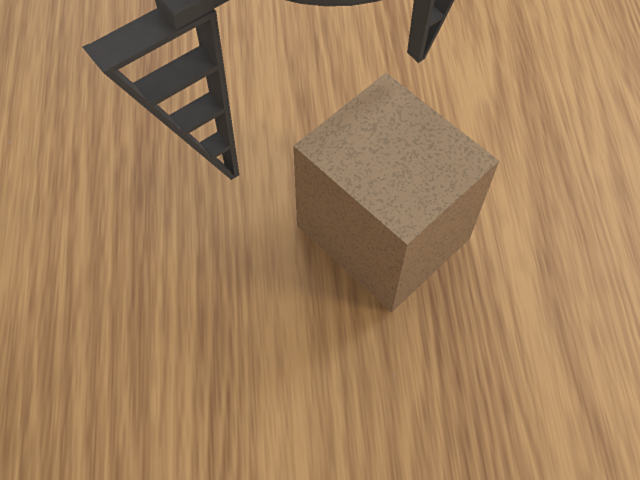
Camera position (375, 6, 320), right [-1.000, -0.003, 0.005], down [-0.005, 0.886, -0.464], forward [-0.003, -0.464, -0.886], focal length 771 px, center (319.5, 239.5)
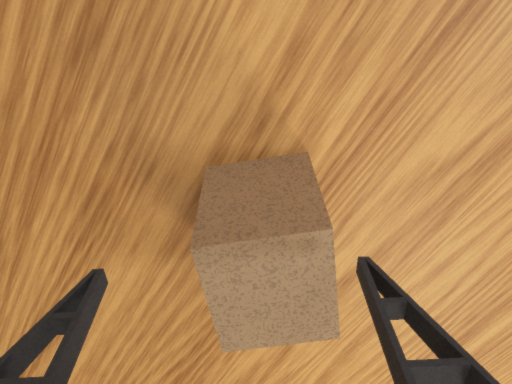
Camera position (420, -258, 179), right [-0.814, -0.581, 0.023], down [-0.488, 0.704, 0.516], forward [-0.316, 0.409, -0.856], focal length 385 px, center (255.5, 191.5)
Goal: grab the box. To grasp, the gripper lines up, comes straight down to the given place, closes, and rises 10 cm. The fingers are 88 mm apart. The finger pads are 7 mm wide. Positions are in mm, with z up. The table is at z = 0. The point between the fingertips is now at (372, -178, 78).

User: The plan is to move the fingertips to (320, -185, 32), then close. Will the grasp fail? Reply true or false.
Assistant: true
